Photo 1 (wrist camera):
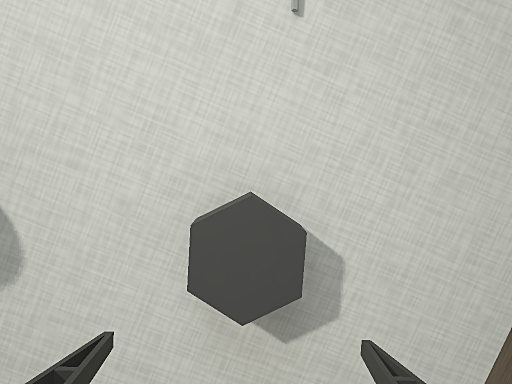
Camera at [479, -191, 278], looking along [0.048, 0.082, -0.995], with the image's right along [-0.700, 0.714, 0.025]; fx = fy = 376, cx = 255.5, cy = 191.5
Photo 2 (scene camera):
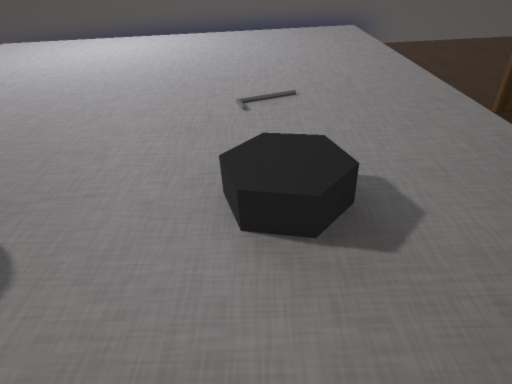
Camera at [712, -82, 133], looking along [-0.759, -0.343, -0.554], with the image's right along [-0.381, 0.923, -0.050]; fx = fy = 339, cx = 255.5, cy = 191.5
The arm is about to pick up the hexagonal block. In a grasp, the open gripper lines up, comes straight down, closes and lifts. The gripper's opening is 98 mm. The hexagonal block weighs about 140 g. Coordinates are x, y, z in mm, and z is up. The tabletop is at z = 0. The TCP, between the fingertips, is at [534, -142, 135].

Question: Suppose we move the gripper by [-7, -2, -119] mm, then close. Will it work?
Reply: Yes.

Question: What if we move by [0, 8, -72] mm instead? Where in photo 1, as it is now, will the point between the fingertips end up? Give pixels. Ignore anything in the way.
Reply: [251, 292]

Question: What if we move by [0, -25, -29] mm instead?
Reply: [201, 277]

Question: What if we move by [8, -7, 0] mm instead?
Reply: [211, 347]

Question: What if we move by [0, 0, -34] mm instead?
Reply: [240, 309]
